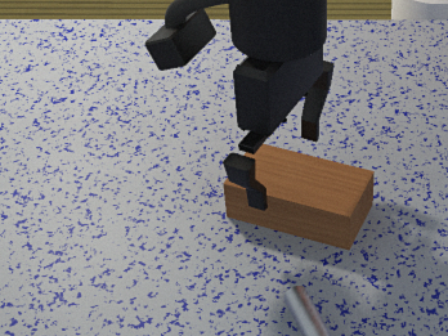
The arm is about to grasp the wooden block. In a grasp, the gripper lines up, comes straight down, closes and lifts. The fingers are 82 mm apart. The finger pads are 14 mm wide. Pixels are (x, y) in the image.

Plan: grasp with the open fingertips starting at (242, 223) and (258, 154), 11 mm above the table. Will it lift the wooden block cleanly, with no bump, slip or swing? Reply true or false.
true
